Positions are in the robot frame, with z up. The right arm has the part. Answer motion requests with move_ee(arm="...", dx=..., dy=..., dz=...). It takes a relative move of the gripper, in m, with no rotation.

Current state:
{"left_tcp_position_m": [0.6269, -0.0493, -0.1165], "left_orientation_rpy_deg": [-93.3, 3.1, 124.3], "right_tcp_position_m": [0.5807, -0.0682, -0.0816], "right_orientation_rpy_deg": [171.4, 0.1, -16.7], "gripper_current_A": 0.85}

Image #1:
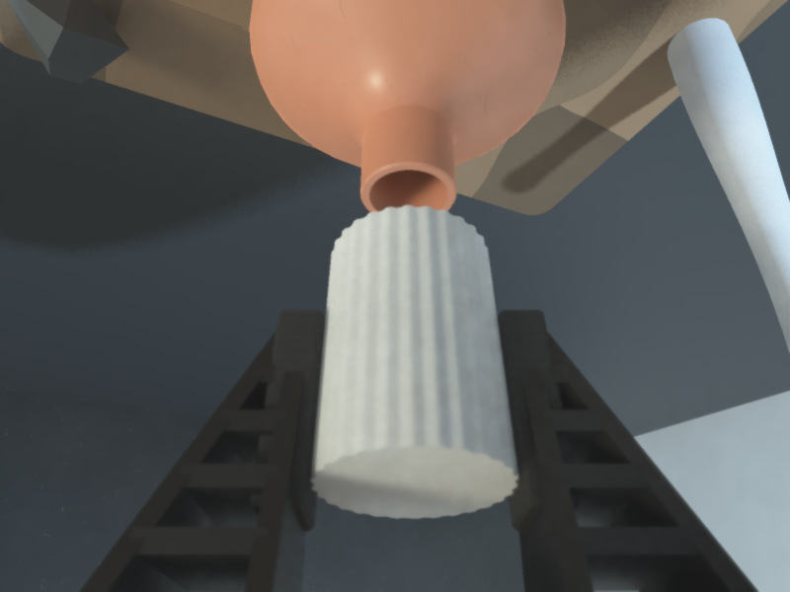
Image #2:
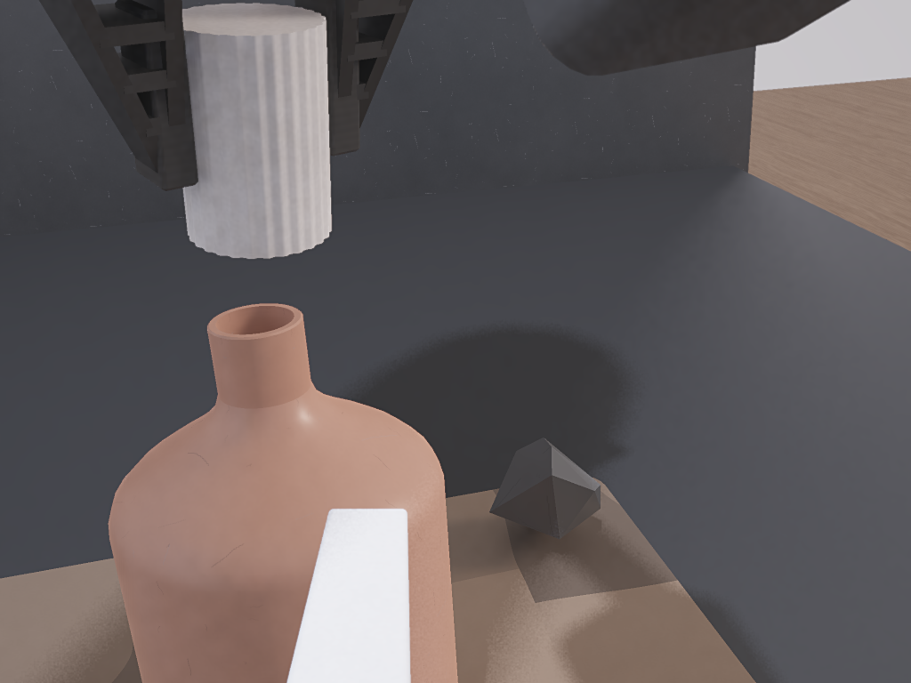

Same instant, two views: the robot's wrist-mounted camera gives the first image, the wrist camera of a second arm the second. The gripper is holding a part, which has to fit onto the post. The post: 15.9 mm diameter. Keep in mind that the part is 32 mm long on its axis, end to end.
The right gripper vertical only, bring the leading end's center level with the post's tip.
move_ee(arm="right", dx=0.0000, dy=0.0000, dz=-0.0168)
